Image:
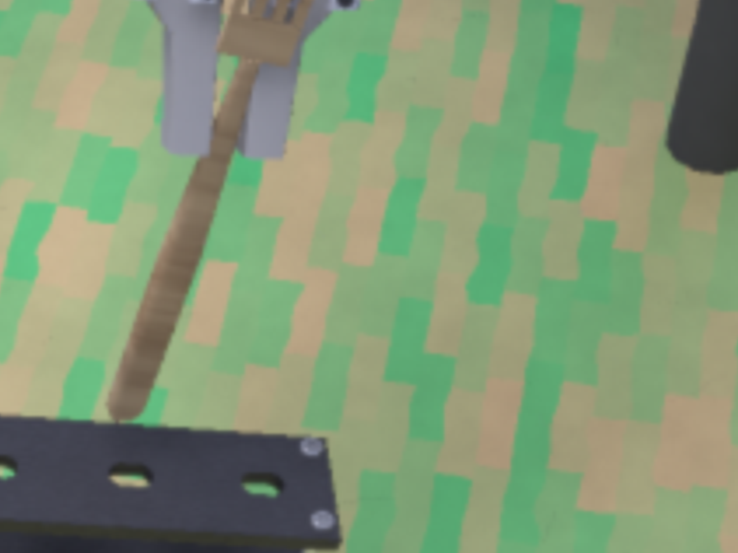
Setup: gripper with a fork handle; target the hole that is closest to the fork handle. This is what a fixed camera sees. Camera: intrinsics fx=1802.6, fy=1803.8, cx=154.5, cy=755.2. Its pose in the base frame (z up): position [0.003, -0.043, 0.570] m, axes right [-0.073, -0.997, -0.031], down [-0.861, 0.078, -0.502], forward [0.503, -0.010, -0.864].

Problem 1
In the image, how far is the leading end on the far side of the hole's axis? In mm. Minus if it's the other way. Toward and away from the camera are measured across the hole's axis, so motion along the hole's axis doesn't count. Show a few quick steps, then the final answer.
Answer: Leading end at (121, 417), hole at (131, 474)
Gap along the axis ≈ 9.5 mm
Pushed straight in, it lands at (115, 439)
Its miss has a component of 29.6 px farther from the camera
Scale that way ≈ 2.62 px/mm
Offset = 29.6 / 2.62 = 11.3 mm
=> 11.3
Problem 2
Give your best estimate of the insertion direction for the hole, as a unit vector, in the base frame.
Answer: [0.00, 0.22, -0.98]
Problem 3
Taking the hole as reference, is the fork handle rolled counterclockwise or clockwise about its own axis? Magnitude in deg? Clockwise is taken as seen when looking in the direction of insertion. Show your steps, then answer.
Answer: Across its leading end, its midline runs from (109, 415) to (132, 418)
Matched to the hole, that would run from (109, 415) to (132, 419)
So it's rolled about 2° counterclockwise
=> Counterclockwise, 2°
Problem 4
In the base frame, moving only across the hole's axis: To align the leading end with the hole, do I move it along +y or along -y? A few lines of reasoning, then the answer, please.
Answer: Move right ≈ 7.1 mm, along [-0.26, -0.94, -0.21]
Move farther from the camera ≈ -11.3 mm, along [0.96, -0.26, -0.06]
y: 7.1 × -0.94 + -11.3 × -0.26 = -3.7 mm
=> -y
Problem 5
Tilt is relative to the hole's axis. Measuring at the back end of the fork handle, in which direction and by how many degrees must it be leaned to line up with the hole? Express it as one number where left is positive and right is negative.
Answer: +4°
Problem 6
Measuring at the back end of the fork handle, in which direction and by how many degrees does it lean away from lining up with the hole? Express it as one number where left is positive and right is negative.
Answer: -4°
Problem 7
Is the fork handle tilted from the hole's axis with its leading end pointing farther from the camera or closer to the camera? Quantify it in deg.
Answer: Closer, 11°
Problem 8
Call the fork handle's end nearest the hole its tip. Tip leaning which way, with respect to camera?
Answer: Toward the camera.
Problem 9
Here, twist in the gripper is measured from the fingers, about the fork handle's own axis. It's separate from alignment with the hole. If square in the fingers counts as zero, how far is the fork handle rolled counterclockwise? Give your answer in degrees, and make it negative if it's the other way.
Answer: 1
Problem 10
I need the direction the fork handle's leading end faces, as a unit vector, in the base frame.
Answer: [-0.17, 0.34, -0.93]
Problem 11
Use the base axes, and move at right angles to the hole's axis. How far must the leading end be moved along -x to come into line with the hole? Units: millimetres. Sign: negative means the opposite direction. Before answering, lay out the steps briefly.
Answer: Move right ≈ 7.1 mm, along [-0.26, -0.94, -0.21]
Move farther from the camera ≈ -11.3 mm, along [0.96, -0.26, -0.06]
x: 7.1 × -0.26 + -11.3 × 0.96 = -12.7 mm
=> 12.7
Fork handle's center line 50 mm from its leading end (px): (173, 272)
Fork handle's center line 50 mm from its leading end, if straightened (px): (154, 290)
